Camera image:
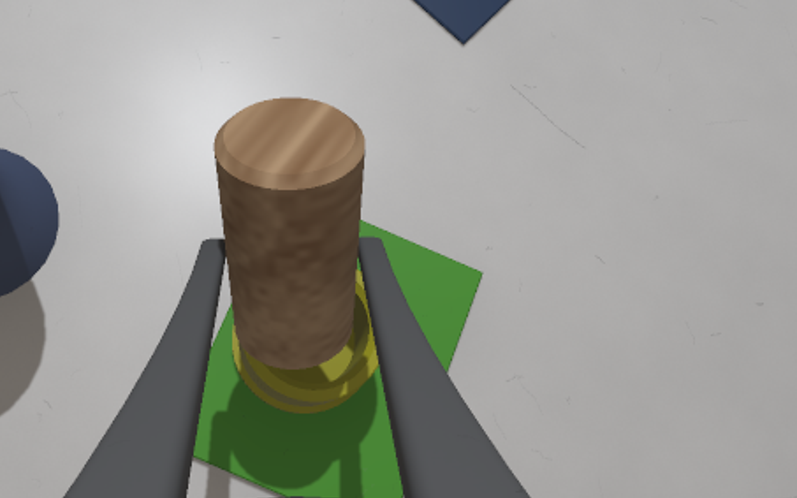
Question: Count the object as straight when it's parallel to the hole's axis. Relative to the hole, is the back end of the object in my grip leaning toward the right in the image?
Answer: No

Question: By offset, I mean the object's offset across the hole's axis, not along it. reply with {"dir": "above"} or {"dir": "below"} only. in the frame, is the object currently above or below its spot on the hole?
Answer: {"dir": "below"}

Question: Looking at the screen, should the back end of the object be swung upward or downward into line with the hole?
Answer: downward

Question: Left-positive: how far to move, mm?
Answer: -6.7 mm

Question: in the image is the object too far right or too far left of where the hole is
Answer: too far left

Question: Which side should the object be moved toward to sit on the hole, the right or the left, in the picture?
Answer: right
